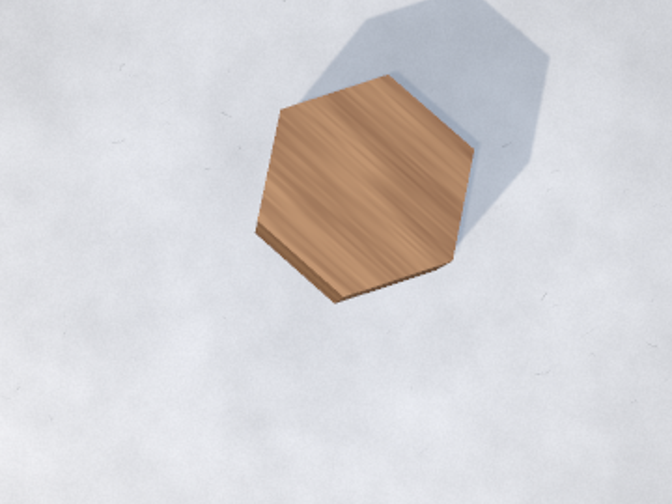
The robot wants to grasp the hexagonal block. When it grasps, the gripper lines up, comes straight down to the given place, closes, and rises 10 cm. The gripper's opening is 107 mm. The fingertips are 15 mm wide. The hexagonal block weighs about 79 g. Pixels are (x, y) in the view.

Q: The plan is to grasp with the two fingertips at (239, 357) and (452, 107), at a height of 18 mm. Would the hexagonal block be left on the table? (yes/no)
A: no
